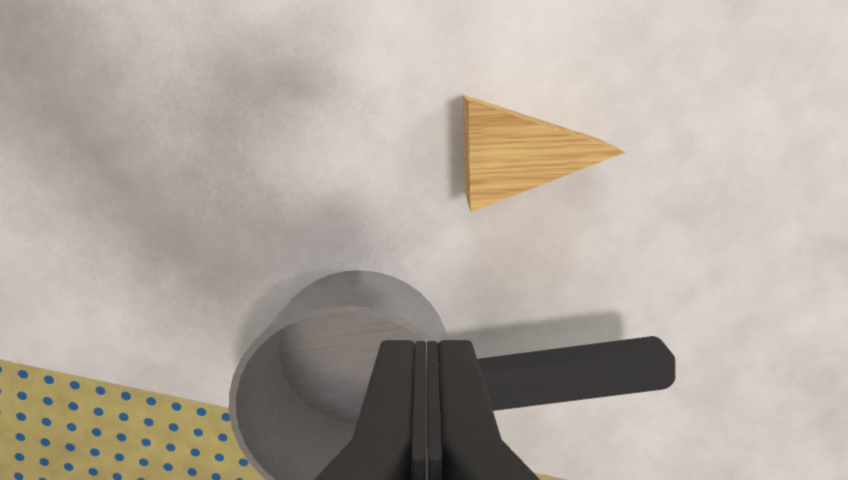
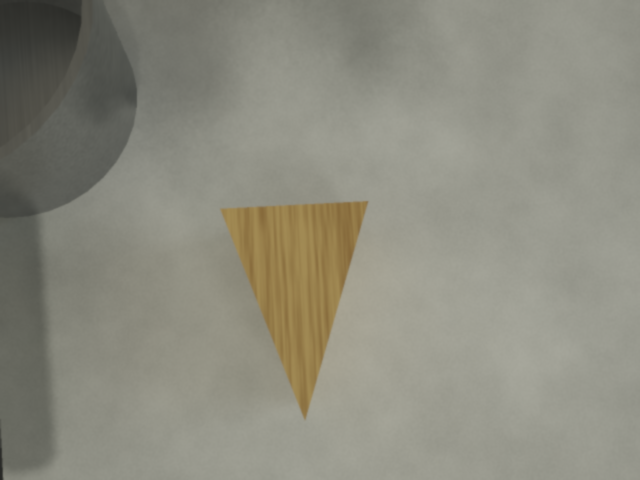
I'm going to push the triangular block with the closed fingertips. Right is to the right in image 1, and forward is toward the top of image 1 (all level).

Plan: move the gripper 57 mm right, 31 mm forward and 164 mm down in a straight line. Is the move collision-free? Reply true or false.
true
